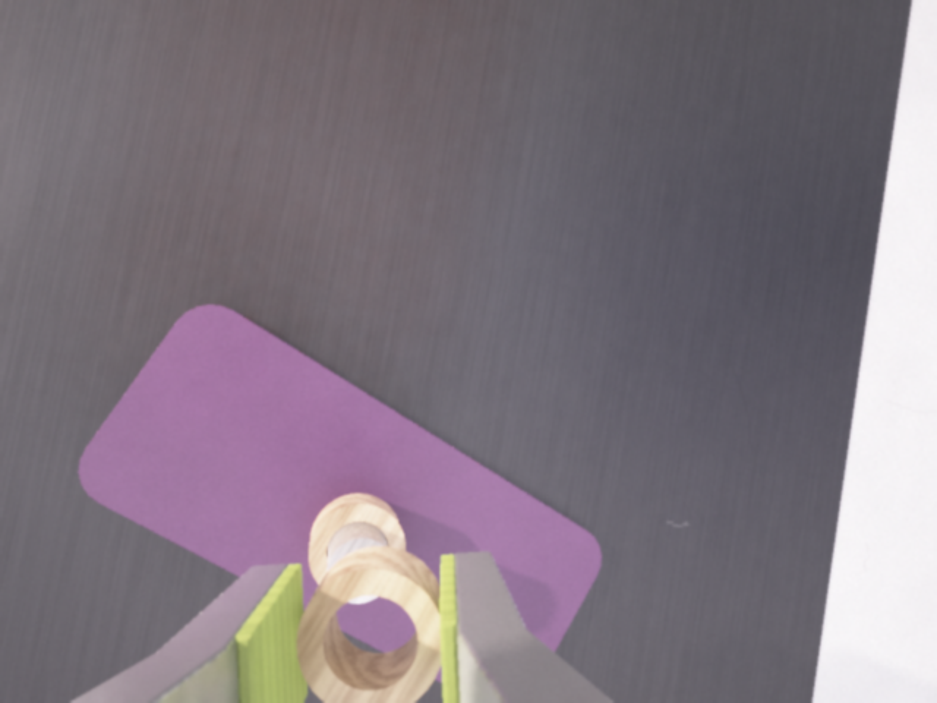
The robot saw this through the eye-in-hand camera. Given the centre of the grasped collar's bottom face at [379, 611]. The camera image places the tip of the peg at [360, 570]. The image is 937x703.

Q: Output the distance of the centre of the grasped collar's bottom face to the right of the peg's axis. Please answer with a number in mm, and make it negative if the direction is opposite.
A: 2
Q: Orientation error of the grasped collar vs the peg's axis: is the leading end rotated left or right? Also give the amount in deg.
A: Right, 11°
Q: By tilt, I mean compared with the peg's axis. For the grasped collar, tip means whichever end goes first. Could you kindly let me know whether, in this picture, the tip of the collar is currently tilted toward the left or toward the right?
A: The tip is tilted toward the right.
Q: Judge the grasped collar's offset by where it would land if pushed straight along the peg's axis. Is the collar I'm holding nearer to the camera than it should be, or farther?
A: It's nearer than it should be.
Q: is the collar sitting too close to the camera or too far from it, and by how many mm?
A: too close to the camera, 2 mm
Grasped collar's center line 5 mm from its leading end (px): [375, 626]
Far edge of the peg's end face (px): [365, 602]
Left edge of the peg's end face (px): [327, 578]
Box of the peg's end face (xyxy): [327, 538, 392, 603]
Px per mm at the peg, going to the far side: 5.1
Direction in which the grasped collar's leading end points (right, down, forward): [-0.04, 0.01, 1.00]
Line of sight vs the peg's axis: 20°
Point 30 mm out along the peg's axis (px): [369, 646]
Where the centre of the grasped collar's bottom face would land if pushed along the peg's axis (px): [370, 559]
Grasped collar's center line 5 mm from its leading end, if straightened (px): [381, 625]
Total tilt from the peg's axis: 11°
